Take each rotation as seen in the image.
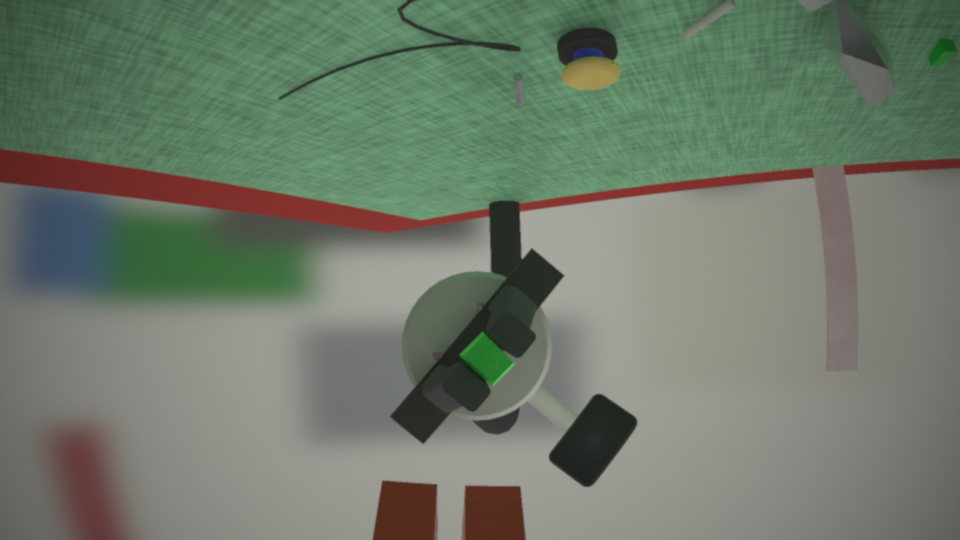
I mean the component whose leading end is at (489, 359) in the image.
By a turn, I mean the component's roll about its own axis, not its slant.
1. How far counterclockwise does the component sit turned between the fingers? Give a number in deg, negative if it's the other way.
-5
